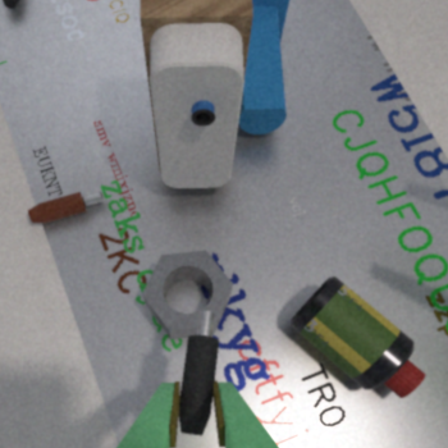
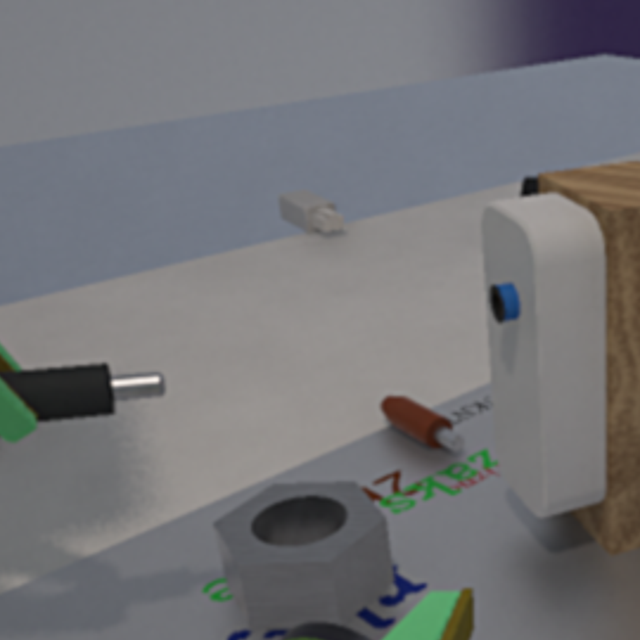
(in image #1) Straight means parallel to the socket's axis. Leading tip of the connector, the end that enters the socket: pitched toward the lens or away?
Away
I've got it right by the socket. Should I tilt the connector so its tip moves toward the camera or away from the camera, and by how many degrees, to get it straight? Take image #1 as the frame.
Tip toward the camera, 3°
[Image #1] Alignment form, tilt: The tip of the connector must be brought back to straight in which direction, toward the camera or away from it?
The tip must be brought back 3° toward the camera.
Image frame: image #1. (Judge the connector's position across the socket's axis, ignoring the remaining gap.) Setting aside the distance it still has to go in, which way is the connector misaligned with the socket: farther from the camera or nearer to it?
Farther
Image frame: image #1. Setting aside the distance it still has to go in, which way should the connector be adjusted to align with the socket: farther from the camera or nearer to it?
Nearer
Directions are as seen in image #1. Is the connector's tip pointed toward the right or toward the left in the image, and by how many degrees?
Toward the right, 8°
